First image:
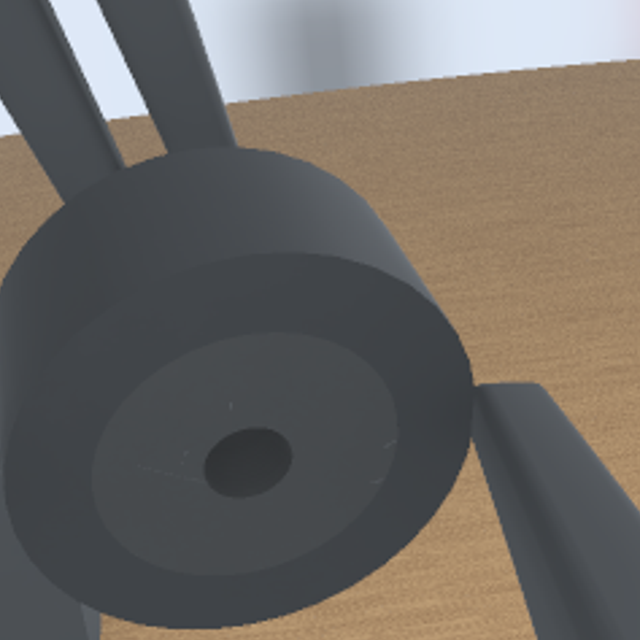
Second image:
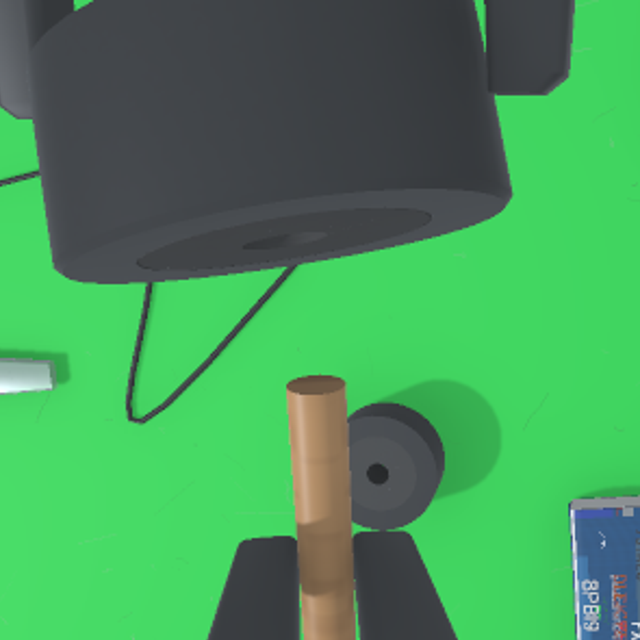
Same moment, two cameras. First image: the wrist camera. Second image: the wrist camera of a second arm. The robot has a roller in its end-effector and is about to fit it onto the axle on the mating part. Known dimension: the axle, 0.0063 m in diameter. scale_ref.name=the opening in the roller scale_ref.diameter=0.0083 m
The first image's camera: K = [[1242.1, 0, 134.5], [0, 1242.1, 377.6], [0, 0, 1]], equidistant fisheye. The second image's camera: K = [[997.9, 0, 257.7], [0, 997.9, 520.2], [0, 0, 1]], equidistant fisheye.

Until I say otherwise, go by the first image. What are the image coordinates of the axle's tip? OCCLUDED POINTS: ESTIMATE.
[201, 332]

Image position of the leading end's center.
[200, 337]

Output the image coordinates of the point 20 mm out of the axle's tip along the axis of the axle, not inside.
[200, 397]

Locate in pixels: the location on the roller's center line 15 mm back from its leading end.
[235, 428]

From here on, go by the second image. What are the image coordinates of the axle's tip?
[315, 384]

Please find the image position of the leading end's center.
[284, 241]

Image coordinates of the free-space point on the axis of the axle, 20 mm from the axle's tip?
[303, 196]

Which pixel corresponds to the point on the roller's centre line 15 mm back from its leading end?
[259, 93]

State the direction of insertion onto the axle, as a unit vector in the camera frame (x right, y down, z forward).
[0.08, 0.89, 0.46]

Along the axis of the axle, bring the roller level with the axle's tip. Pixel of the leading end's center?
[295, 401]

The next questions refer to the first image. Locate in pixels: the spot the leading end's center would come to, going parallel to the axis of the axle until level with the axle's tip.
[201, 289]

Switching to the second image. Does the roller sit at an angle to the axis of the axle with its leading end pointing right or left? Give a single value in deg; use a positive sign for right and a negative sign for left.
+5.1

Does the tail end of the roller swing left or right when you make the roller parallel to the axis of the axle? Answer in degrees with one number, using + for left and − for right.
-5.1

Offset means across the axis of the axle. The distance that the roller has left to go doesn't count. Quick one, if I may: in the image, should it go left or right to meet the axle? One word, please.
right

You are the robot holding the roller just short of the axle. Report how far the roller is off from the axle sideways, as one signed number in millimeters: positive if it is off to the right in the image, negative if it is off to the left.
-2.2 mm

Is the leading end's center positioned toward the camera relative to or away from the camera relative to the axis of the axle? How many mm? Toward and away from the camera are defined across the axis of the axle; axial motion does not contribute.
4.8 mm toward

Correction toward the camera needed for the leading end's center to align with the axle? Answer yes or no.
No

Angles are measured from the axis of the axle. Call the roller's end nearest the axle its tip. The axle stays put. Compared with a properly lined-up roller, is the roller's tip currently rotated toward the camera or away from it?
The tip is rotated 19.5° toward the camera.

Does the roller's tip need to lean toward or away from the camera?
It needs to lean away from the camera.

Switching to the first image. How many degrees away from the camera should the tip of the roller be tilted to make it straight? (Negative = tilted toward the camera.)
15.7°

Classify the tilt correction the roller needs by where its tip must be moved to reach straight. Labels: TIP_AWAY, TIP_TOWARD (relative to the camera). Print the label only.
TIP_AWAY
